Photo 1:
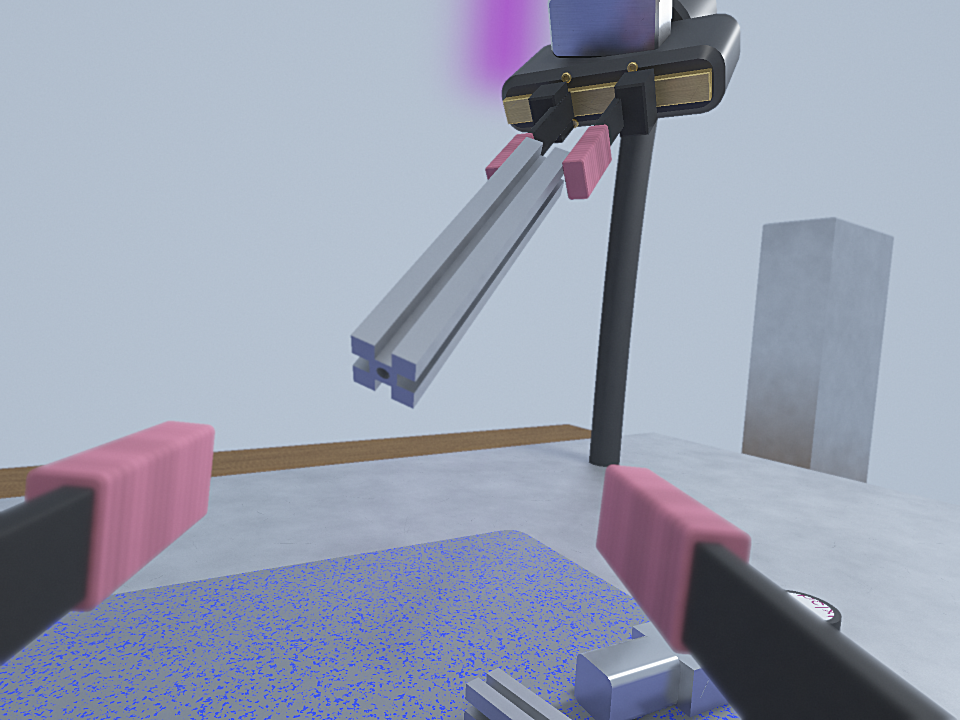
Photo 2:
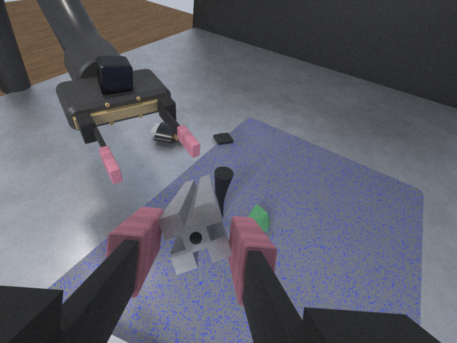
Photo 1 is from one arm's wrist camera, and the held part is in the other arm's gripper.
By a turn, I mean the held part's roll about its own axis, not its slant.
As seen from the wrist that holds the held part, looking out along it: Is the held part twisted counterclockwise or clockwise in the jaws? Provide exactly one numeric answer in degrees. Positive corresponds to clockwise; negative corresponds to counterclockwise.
-24

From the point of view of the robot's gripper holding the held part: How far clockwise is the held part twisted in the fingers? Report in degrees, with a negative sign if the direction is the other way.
-24

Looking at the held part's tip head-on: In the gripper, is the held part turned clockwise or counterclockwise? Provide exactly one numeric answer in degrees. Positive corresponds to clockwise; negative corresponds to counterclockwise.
+24
